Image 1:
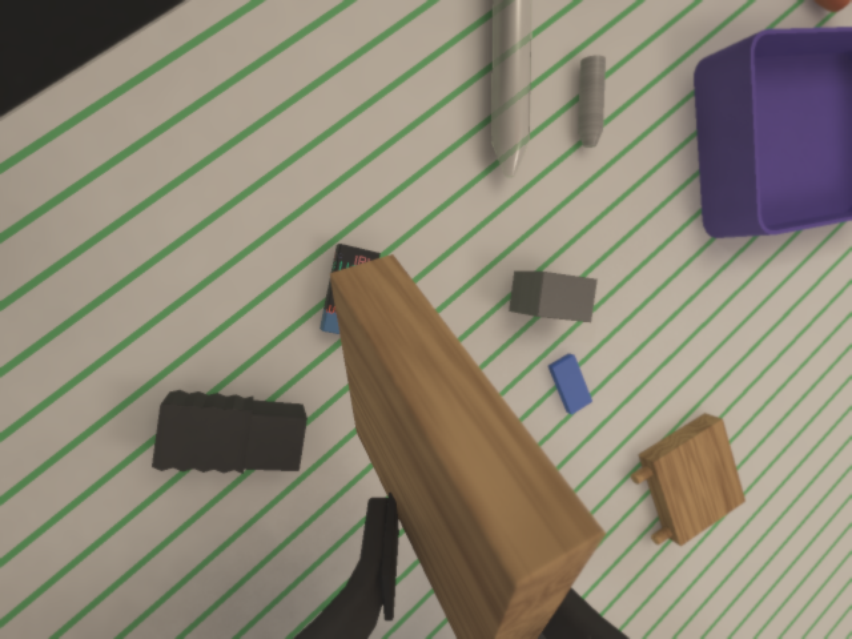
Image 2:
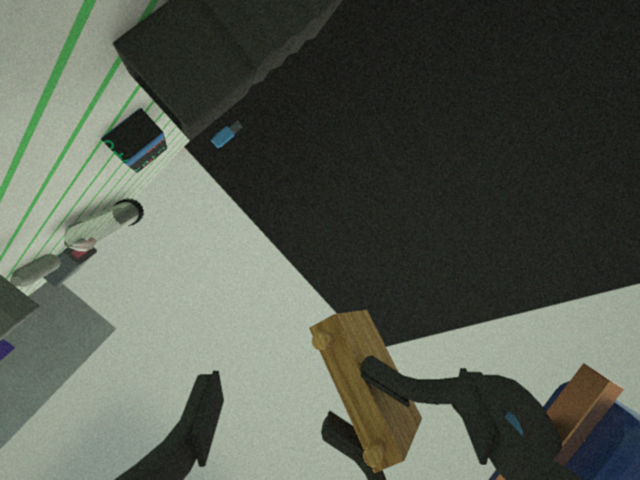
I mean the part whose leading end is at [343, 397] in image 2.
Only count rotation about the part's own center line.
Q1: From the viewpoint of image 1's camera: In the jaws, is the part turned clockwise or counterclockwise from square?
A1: Counterclockwise
